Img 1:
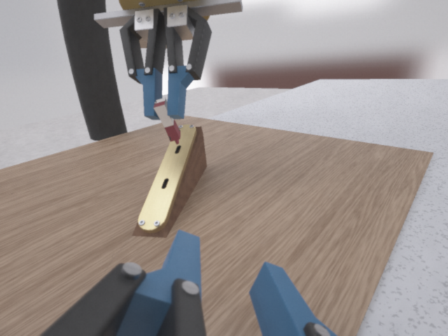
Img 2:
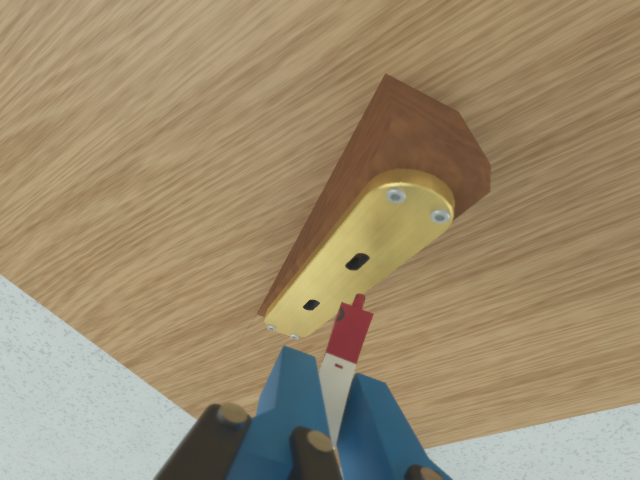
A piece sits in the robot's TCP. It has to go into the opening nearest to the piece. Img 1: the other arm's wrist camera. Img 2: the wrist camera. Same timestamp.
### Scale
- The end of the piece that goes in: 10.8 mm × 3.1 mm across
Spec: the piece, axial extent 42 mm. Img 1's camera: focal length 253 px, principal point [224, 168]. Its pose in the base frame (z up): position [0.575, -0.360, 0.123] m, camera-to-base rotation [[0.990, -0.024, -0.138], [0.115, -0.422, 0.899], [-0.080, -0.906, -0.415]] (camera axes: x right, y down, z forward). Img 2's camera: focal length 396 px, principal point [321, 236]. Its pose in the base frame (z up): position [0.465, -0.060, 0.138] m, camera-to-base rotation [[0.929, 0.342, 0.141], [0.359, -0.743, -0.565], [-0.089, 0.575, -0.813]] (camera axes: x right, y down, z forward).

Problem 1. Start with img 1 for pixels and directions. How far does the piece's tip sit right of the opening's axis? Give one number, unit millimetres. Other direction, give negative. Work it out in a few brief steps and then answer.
Tip at [177, 141], opening at [178, 149]
Gap along the axis ≈ 12.1 mm
Pushed straight in, it lands at [181, 150]
Its miss has a component of 2.6 px right
Scale that way ≈ 1.02 px/mm
Offset = 2.6 / 1.02 = 2.5 mm
So: 2.5

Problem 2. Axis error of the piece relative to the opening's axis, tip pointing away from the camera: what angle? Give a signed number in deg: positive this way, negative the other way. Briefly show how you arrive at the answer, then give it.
Tip at [177, 141]
30 mm back along its center line: [165, 114]
If it were straight, that would be at [168, 114]
The difference has a component of 1.7 px away from the camera
At about 0.62 px/mm, that's 1.7 / 0.62 = 2.7 mm
Its rear end leans asin(2.7 / 30) = 5° that way, so its tip points toward the camera
So: -5

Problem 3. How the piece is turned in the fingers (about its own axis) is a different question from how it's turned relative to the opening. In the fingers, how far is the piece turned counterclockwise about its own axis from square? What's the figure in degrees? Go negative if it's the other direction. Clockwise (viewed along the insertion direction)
15

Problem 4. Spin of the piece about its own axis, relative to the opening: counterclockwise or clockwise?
Counterclockwise

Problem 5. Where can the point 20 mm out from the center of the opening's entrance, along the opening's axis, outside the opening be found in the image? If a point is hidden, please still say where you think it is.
[172, 133]

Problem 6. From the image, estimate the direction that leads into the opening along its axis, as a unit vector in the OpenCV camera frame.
[0.14, 0.68, 0.72]

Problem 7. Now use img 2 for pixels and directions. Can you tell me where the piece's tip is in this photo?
[358, 301]

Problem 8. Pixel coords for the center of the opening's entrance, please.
[357, 262]

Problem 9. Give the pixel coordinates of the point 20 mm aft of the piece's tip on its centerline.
[338, 362]

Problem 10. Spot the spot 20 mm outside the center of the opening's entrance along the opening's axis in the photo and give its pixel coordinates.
[343, 320]

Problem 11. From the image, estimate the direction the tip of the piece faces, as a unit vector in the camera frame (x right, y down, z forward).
[0.32, -0.73, 0.60]

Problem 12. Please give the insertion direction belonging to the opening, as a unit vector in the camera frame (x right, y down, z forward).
[0.24, -0.80, 0.55]

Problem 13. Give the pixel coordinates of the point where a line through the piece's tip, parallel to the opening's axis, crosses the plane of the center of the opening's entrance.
[365, 268]

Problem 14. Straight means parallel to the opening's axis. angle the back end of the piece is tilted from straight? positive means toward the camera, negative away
+5°

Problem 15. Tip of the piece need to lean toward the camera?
Yes
